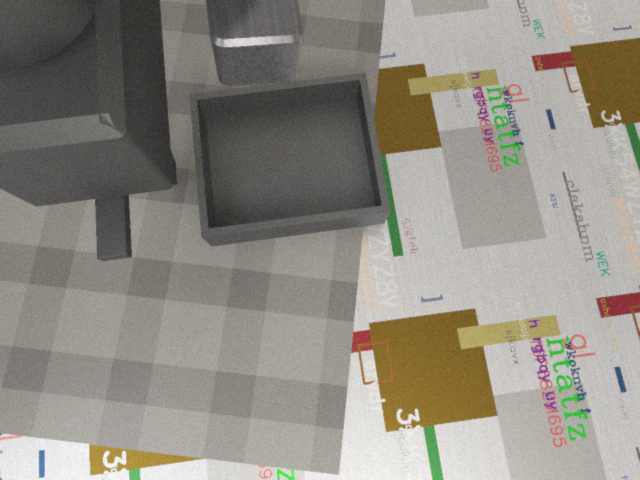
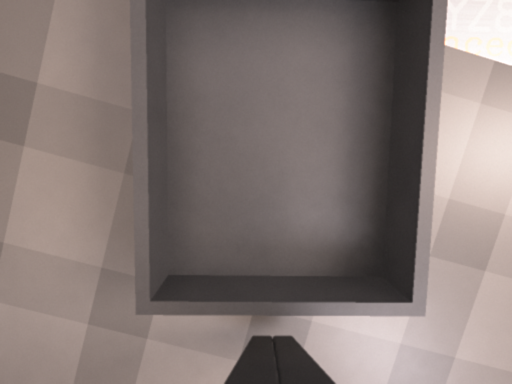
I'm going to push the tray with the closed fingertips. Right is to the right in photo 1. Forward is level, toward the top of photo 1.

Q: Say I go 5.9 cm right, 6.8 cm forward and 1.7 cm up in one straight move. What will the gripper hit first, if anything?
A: The tray
